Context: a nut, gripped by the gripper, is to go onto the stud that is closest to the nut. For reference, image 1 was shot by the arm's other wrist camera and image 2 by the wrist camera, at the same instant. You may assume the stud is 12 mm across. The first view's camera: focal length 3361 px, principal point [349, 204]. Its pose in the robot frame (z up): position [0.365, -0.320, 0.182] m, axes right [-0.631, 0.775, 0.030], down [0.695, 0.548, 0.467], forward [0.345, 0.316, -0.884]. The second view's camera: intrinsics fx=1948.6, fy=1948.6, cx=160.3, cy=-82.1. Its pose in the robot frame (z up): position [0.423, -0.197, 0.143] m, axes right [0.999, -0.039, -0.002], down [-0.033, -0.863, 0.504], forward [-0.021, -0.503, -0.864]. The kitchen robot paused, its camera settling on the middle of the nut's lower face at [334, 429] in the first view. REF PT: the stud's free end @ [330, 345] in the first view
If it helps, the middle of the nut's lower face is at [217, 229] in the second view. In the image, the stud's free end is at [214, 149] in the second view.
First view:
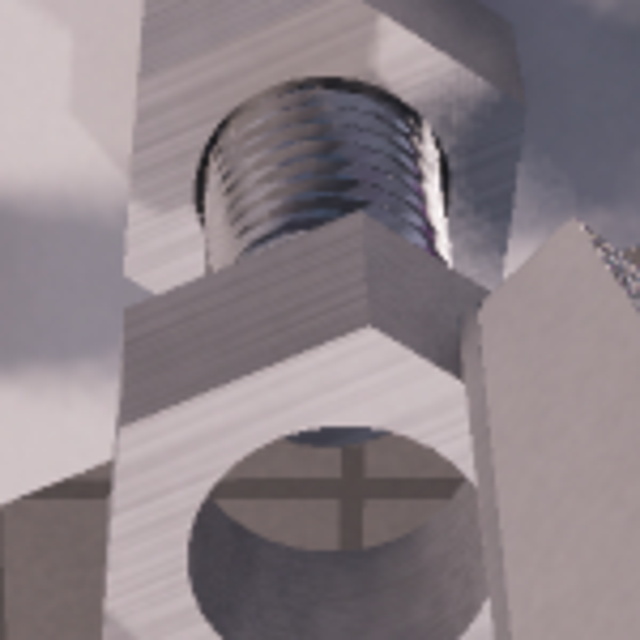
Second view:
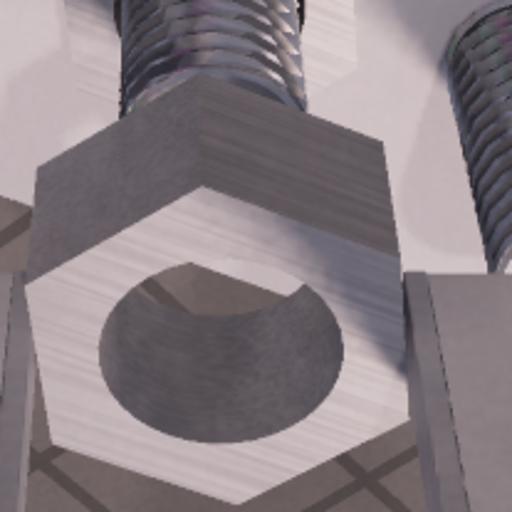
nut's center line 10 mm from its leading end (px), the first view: [342, 555]
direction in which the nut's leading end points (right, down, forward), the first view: [-0.04, -0.46, 0.89]
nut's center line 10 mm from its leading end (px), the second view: [220, 351]
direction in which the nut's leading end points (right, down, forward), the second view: [0.01, -0.50, 0.87]
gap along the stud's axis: 7.4 mm
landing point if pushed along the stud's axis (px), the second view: [214, 150]
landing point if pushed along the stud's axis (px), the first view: [330, 344]
